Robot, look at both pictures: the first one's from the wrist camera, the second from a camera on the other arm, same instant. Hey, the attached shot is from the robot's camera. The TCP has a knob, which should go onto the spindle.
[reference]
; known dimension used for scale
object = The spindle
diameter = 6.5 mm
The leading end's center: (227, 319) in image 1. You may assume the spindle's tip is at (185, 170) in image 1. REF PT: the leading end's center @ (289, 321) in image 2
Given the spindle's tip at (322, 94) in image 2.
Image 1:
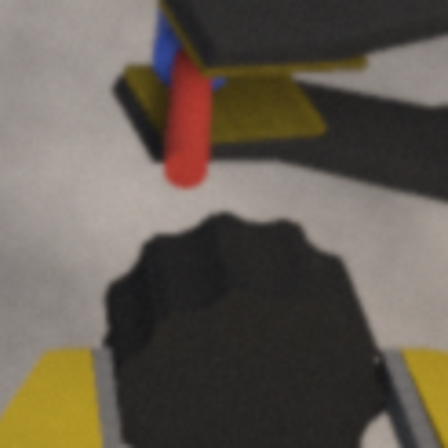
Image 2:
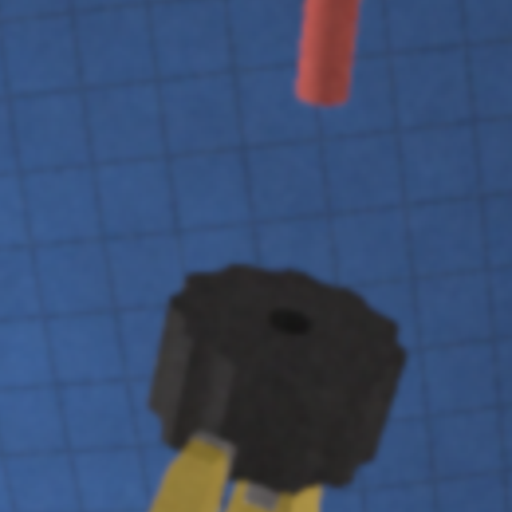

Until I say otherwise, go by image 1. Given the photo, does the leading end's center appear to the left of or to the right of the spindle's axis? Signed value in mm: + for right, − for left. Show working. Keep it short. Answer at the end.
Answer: Leading end at (227, 319), spindle at (185, 170)
Gap along the axis ≈ 30.5 mm
Pushed straight on, it lands at (230, 180)
Its miss has a component of 45.6 px right
Scale that way ≈ 6.95 px/mm
Offset = 45.6 / 6.95 = 6.6 mm
Answer: 6.6

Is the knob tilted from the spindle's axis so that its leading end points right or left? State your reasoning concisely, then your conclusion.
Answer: Leading end at (227, 319)
10 mm back along its center line: (239, 368)
If it were straight, that would be at (226, 373)
The difference has a component of 12.8 px right
At about 8.3 px/mm, that's 12.8 / 8.3 = 1.5 mm
Its tail end leans asin(1.5 / 10) = 9° that way, so its leading end points left
Answer: Left

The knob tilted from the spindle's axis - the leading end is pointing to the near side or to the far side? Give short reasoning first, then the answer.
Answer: Leading end at (227, 319)
10 mm back along its center line: (239, 368)
If it were straight, that would be at (226, 373)
The difference has a component of 5.2 px to the near side
At about 6.01 px/mm, that's 5.2 / 6.01 = 0.9 mm
Its tail end leans asin(0.9 / 10) = 5° that way, so its leading end points to the far side
Answer: Far side

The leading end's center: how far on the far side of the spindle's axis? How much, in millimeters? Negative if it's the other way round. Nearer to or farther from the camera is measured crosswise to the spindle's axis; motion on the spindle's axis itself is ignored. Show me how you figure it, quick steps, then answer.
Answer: Image 1: leading end at (227, 319), spindle at (185, 170)
Image 2: leading end at (289, 321), spindle at (322, 94)
Let g be the gap along the axis, d the offset away from image 1's camera, and s the offset to the right in image 1
s ≈ 6.6 mm
In image 1 it looks 18.7 mm out along the axis: 0.58 g + 0.81 d - 0.02 s = 18.7
In image 2 it looks 30.7 mm out along the axis: 0.92 g + 0.14 d + 0.37 s = 30.7
Solving: g = 30.5 mm, d = 1.4 mm
Answer: 1.4

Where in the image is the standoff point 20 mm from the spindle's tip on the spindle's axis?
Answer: (179, 257)

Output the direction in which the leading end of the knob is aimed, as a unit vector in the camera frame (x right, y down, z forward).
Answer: [0.00, -0.50, 0.87]

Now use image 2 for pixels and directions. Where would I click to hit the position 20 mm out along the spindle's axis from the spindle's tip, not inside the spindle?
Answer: (307, 230)

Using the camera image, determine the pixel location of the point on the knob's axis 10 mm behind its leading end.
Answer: (273, 383)

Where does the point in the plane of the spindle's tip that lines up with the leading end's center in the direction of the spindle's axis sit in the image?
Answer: (311, 115)

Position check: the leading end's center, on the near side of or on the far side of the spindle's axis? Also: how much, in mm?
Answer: 6.6 mm to the near side

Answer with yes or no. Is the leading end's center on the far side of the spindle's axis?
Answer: No
